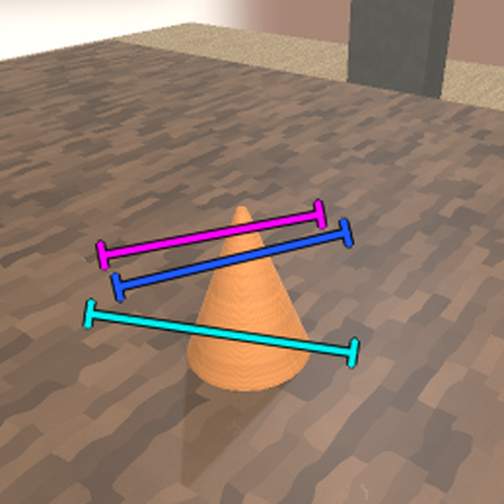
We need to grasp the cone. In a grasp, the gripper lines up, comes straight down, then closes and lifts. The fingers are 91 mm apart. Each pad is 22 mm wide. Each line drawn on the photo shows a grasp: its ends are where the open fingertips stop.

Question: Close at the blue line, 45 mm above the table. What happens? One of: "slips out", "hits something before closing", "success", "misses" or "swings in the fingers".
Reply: success
